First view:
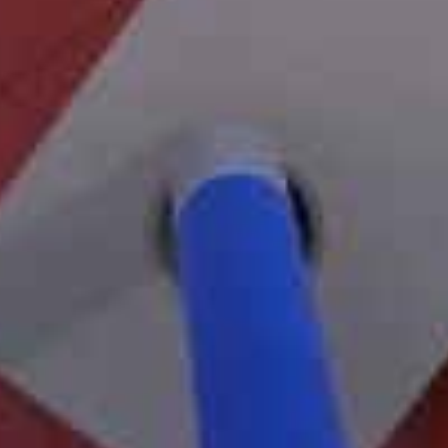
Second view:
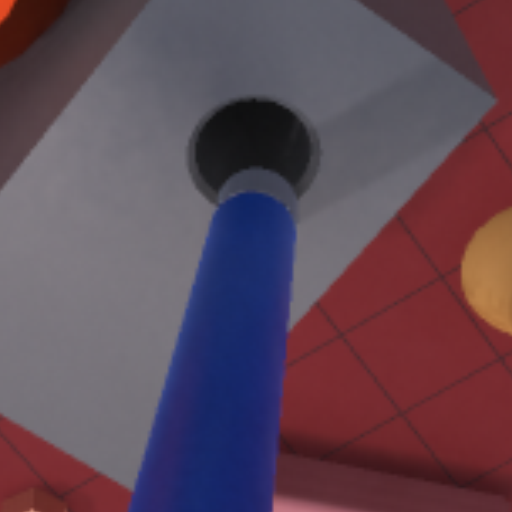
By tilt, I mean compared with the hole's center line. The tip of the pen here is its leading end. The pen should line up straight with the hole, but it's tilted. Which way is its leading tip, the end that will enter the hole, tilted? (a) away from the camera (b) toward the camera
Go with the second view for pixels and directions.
a
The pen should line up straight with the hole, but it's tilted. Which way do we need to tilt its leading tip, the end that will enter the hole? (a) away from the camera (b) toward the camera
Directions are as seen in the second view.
b
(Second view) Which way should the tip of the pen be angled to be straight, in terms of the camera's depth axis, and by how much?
Toward the camera, 15°
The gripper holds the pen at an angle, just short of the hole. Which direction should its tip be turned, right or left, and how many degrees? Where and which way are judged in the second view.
Left, 5 degrees
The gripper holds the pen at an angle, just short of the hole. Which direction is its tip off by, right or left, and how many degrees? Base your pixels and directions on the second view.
Right, 5 degrees
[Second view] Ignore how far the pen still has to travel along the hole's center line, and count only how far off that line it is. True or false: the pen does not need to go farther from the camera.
True
